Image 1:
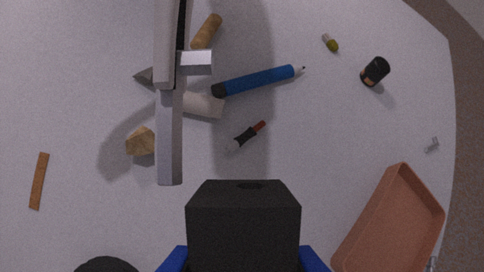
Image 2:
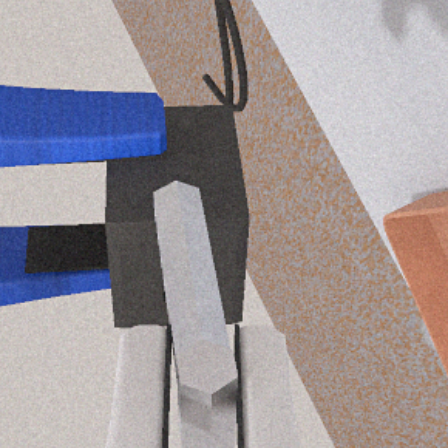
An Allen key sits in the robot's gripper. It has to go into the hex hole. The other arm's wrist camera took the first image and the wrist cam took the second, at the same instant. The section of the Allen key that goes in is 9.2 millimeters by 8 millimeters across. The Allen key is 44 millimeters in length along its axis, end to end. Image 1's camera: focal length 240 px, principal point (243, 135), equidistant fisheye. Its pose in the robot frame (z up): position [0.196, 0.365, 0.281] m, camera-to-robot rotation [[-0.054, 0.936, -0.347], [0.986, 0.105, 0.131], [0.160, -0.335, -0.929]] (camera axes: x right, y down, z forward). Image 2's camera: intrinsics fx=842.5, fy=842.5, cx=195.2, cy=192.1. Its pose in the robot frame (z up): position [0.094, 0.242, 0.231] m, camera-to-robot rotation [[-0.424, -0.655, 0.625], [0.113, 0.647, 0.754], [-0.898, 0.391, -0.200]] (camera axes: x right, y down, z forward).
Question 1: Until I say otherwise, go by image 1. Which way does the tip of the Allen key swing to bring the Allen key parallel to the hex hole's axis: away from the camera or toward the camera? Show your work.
If it were straight, the Allen key would be seen about 77° from end-on
It's seen about 81° from end-on
Its back end leans 81 - 77 = 4° away from the camera, so its tip points toward the camera
Answer: away
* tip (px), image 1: (168, 184)
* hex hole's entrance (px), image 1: (250, 185)
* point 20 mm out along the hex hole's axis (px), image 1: (250, 121)
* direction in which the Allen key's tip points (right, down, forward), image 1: [0.00, 1.00, -0.04]
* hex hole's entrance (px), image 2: (184, 292)
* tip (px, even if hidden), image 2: (176, 197)
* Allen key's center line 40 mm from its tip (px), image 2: (207, 391)
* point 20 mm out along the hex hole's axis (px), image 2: (190, 378)
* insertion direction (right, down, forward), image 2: [-0.06, -0.68, 0.73]
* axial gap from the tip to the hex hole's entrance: 0.4 mm
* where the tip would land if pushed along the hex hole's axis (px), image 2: (176, 196)
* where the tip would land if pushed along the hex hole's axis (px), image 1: (168, 185)
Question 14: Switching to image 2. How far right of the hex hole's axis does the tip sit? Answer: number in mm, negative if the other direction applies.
-0.5
